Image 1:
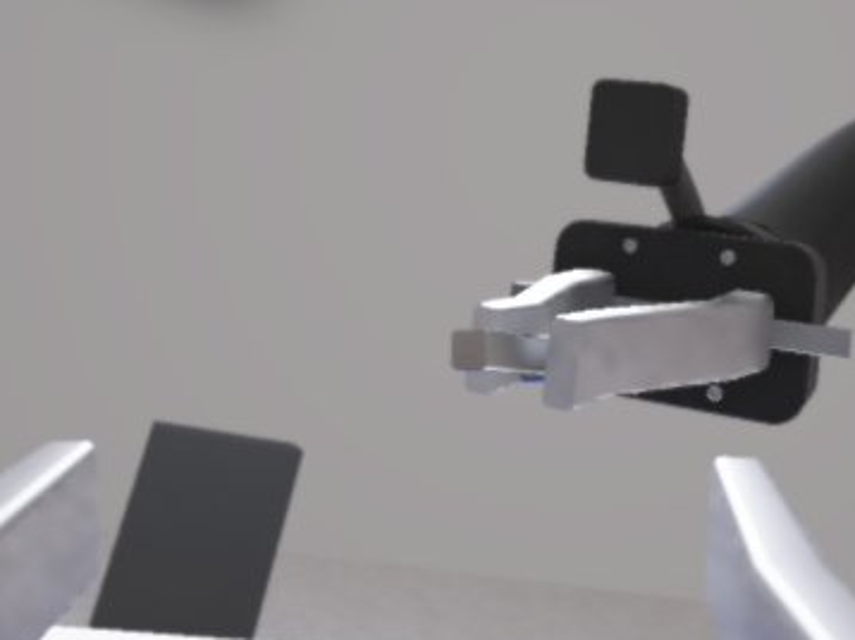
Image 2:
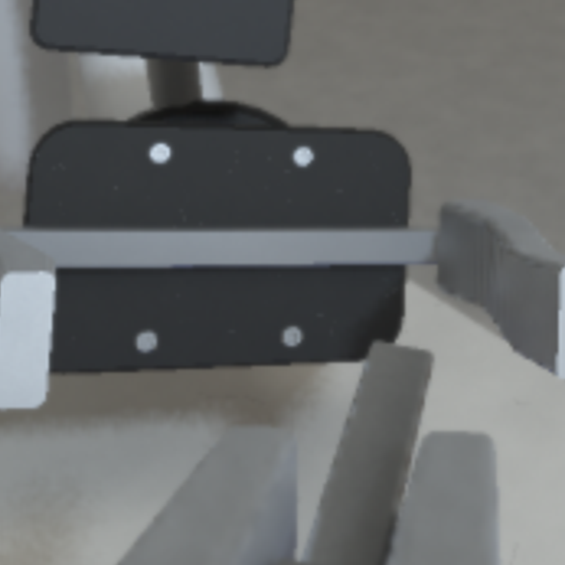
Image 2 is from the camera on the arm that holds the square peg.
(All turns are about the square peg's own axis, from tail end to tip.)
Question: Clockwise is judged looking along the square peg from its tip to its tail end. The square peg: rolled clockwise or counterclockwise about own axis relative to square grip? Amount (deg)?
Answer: 10° counterclockwise
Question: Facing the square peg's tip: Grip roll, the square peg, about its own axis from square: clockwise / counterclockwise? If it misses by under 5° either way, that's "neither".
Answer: counterclockwise
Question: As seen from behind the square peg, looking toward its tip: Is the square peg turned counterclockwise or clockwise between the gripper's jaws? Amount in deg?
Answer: 10° clockwise
